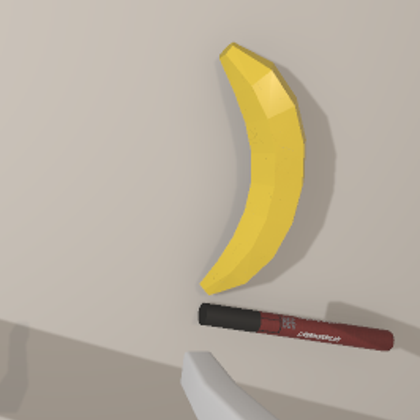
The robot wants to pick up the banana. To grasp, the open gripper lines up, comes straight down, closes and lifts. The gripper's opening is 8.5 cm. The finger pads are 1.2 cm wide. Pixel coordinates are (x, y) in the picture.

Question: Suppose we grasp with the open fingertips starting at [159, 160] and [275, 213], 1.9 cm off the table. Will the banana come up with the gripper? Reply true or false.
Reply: false
